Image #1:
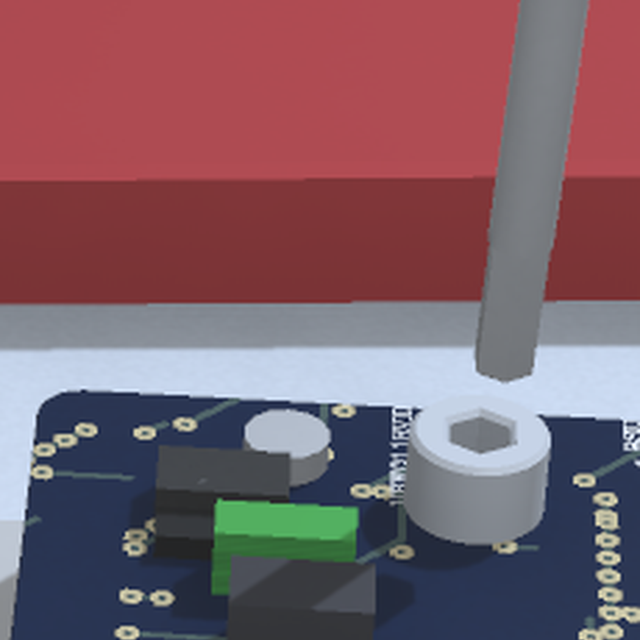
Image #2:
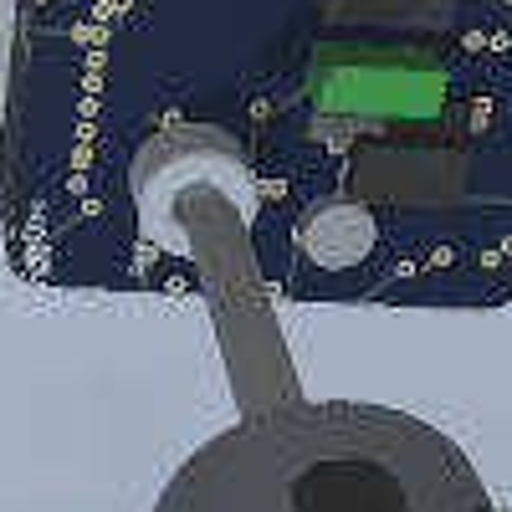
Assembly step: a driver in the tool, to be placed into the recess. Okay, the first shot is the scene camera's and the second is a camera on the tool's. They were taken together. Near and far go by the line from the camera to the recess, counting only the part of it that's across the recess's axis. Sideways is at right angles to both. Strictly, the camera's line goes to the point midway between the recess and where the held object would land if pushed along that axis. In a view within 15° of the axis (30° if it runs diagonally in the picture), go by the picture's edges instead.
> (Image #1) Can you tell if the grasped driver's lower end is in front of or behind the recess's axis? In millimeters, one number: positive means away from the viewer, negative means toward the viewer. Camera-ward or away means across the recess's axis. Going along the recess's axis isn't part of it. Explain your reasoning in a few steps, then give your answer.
Image #1: tip at (502, 367), recess at (480, 430)
Image #2: tip at (210, 216), recess at (200, 208)
Let g be the gap along the axis, d the offset away from image #1's camera, and s the offset to the right in image #1
s ≈ 1.0 mm
In image #1 it looks 4.3 mm out along the axis: 0.82 g + 0.57 d = 4.3
In image #2 it looks 0.5 mm across the axis (right is positive): -0.51 d - 0.86 s = 0.5
Solving: g = 7.1 mm, d = -2.7 mm
Final answer: -2.7
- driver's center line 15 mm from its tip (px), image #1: (529, 174)
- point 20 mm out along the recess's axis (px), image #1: (505, 176)
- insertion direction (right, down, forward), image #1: [0.04, 0.81, 0.59]
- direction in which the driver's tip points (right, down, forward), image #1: [0.01, 0.80, 0.60]
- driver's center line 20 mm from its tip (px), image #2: (254, 352)
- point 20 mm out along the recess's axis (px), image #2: (248, 338)
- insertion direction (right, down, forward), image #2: [0.00, -0.53, 0.85]
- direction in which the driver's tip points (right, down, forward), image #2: [0.03, -0.52, 0.86]
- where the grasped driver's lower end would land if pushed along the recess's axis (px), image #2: (195, 174)
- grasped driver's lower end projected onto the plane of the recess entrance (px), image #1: (494, 455)

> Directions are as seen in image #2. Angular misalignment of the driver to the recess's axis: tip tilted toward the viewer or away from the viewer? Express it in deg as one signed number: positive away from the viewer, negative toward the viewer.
1

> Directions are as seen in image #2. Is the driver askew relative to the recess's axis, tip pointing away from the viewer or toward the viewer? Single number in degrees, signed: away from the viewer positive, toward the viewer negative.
1
